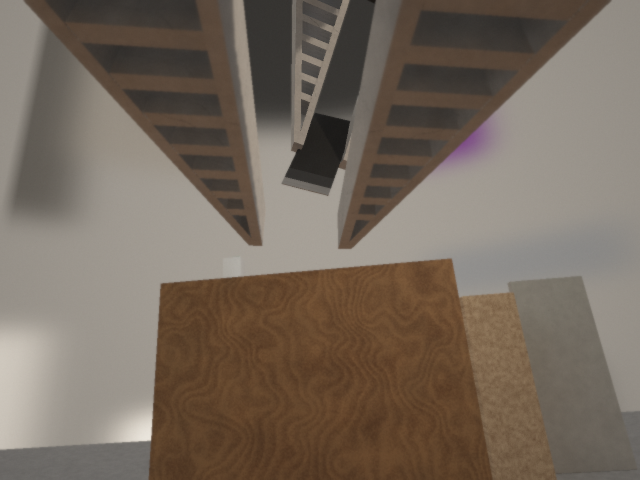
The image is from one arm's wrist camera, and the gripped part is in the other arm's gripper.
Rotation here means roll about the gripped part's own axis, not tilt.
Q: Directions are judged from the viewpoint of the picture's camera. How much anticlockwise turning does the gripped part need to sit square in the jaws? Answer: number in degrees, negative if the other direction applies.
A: -14
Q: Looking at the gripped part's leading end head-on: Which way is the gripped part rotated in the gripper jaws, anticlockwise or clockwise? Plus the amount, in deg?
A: anticlockwise, 14°
